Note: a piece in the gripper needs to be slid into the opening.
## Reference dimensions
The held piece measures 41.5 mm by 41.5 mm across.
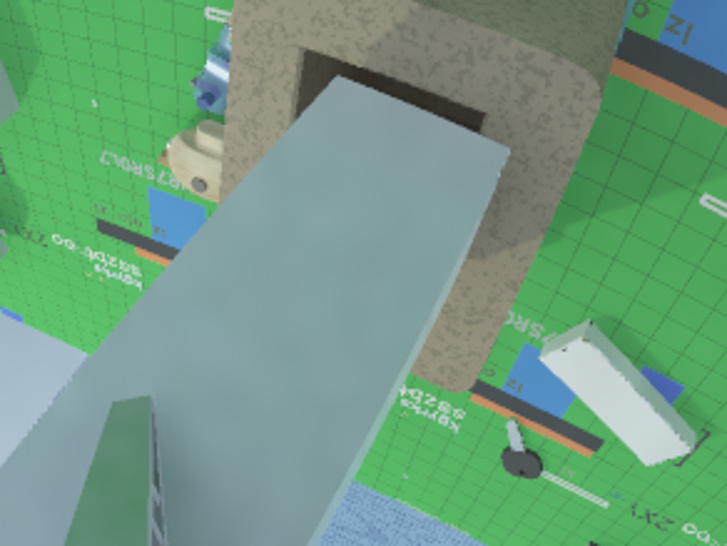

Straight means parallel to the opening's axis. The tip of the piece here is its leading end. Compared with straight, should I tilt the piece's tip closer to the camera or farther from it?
Farther from the camera.
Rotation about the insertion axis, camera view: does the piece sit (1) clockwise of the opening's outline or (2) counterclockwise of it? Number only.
1
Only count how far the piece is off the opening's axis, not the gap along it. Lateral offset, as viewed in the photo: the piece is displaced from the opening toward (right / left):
Right
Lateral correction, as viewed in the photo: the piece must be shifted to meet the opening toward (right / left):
Left
